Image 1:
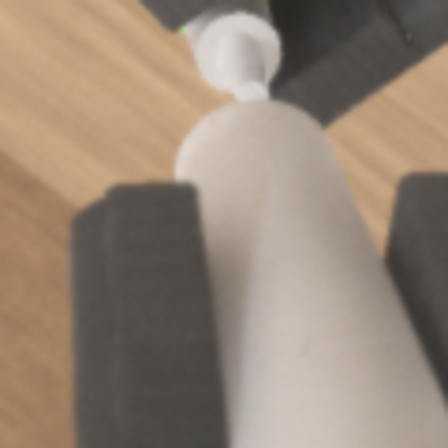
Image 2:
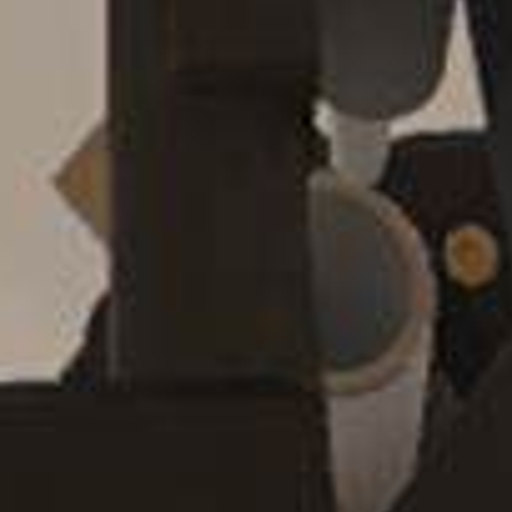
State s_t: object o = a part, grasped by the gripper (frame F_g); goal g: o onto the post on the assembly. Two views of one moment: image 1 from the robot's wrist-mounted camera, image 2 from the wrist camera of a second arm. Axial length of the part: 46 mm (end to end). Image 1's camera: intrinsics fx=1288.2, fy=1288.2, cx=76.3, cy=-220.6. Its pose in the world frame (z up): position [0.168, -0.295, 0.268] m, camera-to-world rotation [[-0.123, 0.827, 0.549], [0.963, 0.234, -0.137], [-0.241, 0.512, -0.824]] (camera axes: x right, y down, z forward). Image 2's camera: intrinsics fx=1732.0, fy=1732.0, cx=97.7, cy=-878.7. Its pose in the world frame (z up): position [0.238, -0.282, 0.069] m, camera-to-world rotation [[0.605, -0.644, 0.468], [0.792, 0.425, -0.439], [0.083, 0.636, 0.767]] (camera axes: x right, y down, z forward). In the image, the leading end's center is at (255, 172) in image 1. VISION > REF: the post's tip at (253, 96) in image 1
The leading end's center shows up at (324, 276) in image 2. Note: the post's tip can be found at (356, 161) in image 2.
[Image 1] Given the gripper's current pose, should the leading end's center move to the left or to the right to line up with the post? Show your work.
Leading end at (255, 172), post at (253, 96)
Gap along the axis ≈ 13.2 mm
Pushed straight on, it lands at (233, 100)
Its miss has a component of 20.3 px to the left
Scale that way ≈ 11.01 px/mm
Offset = 20.3 / 11.01 = 1.8 mm
Answer: right
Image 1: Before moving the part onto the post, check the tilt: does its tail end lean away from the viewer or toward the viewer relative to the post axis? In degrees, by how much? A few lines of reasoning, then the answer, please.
If it were straight, the part would be seen about 30° from end-on
It's seen about 30° from end-on
Its tail end leans 30 - 30 = 0°
Answer: 0 deg
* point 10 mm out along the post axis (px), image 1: (271, 149)
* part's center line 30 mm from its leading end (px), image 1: (334, 433)
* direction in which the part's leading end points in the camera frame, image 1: [-0.02, -0.21, 0.98]
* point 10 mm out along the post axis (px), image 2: (346, 271)
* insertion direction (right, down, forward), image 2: [0.00, -0.90, -0.43]
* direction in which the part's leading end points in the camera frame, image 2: [-0.01, -0.90, -0.44]
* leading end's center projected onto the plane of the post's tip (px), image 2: (336, 133)
